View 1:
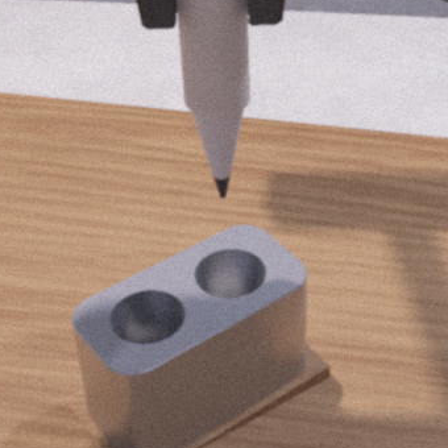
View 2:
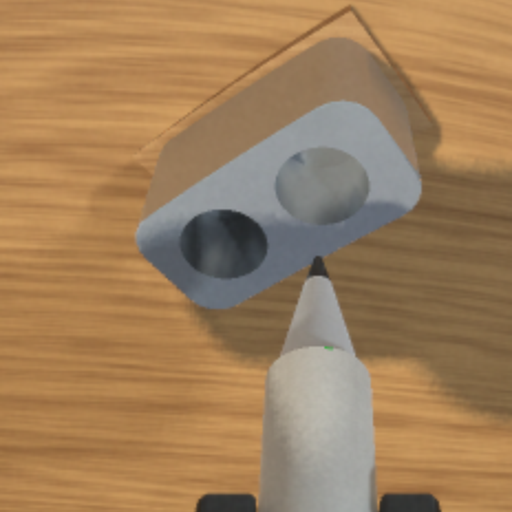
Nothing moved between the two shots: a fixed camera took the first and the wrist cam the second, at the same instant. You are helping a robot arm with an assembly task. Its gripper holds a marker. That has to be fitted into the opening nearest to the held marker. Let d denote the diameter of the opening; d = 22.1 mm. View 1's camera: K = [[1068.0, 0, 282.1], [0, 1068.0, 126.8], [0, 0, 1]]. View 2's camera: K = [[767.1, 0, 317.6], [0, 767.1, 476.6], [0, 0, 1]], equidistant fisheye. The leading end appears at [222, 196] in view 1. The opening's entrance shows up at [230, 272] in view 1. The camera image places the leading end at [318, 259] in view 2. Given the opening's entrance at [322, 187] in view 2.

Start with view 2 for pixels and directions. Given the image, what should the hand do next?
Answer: It's lined up and straight, so push it straight in.
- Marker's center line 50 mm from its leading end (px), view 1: [214, 50]
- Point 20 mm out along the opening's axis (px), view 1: [227, 223]
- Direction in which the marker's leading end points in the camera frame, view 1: [0.01, 0.81, 0.58]
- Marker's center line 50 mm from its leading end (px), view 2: [318, 454]
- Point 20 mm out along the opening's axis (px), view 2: [322, 236]
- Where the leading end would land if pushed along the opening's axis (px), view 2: [317, 183]
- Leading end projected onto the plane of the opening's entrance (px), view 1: [227, 270]
